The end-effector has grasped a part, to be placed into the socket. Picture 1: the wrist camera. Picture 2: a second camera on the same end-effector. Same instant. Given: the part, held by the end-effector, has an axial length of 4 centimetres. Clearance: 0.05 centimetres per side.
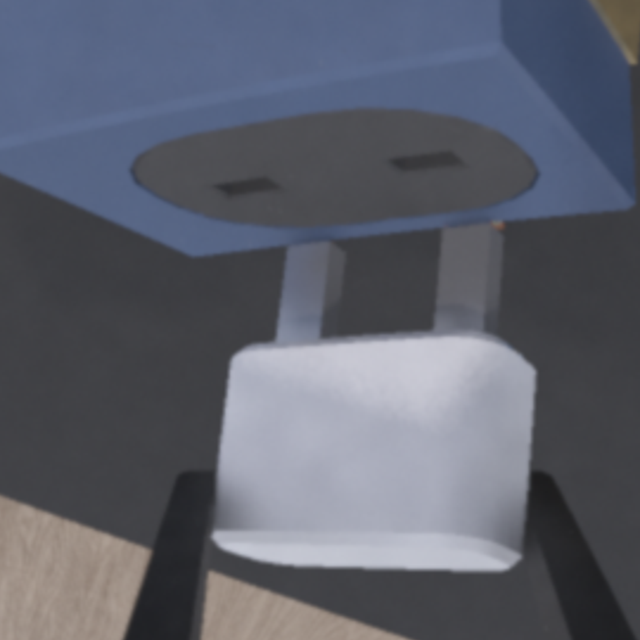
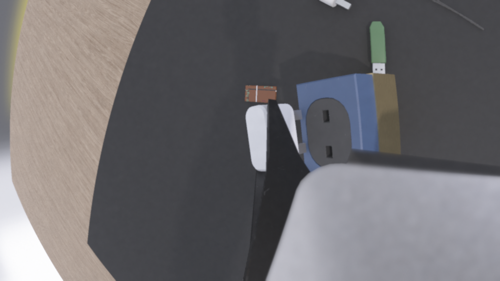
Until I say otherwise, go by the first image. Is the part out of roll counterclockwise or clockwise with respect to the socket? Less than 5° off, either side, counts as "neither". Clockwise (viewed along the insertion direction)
neither
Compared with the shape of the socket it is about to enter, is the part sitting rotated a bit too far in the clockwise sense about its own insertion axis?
No
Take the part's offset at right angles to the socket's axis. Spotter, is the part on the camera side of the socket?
No
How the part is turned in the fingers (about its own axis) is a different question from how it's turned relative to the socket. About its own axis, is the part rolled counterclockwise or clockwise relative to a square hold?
counterclockwise
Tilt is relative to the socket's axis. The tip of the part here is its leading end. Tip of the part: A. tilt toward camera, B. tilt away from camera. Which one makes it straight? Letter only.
A
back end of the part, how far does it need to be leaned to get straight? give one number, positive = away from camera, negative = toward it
+6.1°
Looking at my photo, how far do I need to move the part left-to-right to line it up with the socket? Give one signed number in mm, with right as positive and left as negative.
-7.1 mm
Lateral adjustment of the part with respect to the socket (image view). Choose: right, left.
Left
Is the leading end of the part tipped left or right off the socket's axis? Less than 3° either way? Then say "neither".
right
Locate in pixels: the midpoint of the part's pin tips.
(392, 237)
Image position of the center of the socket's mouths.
(333, 176)
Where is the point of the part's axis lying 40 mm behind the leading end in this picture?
(361, 554)
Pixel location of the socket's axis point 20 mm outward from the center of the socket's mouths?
(329, 353)
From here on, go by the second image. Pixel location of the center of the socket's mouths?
(327, 134)
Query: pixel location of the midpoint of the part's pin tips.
(302, 131)
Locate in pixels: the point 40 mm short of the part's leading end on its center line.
(258, 139)
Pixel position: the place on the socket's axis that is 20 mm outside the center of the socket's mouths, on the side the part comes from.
(304, 139)
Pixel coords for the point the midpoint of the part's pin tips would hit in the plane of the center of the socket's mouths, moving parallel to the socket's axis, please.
(303, 130)
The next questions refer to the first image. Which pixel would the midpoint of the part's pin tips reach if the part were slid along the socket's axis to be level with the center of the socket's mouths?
(392, 228)
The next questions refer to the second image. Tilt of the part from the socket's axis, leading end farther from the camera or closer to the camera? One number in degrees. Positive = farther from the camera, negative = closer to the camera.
7.6
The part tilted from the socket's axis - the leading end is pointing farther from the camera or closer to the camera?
farther
